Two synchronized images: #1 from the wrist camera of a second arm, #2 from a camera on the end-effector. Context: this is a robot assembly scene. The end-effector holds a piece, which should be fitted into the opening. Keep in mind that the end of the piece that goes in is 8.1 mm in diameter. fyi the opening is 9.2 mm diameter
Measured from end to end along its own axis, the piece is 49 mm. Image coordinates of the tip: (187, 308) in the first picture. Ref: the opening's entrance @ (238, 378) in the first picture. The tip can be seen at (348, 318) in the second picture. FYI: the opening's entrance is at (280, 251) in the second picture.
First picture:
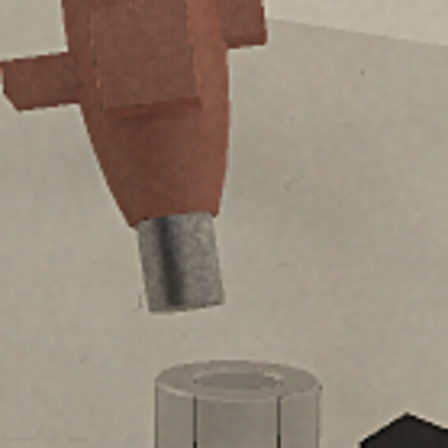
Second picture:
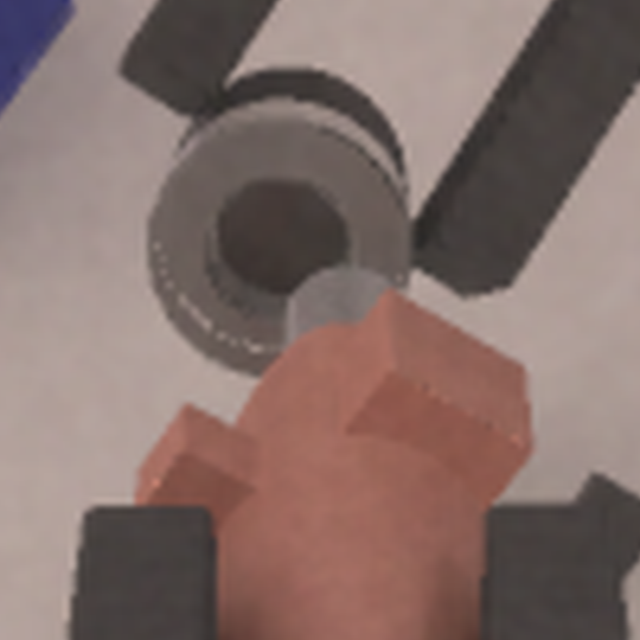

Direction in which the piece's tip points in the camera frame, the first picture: [0.15, 0.99, 0.04]
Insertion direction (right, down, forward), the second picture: [-0.09, -0.24, 0.97]
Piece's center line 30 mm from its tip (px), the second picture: (349, 569)

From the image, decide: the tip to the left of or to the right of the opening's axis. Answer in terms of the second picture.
Right

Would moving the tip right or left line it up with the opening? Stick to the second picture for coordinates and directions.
Left

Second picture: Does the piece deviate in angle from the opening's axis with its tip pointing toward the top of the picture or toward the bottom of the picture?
Up
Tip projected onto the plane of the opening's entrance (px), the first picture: (186, 376)
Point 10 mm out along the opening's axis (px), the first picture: (240, 284)
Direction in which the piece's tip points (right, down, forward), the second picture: [-0.08, -0.53, 0.85]
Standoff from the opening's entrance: 7.3 mm
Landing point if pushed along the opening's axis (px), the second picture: (348, 299)
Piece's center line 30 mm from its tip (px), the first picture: (143, 20)

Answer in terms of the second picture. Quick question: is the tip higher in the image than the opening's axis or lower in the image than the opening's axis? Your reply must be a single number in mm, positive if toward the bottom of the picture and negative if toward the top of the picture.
+3.3

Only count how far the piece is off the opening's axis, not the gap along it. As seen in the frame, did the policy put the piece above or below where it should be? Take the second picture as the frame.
Below
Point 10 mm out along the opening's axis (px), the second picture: (276, 276)
